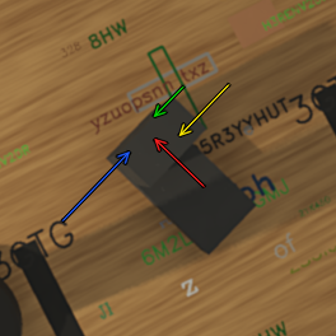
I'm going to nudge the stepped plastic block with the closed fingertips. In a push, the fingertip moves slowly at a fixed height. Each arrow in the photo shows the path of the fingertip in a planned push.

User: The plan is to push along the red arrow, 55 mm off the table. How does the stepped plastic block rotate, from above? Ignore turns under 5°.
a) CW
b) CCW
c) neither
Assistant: c
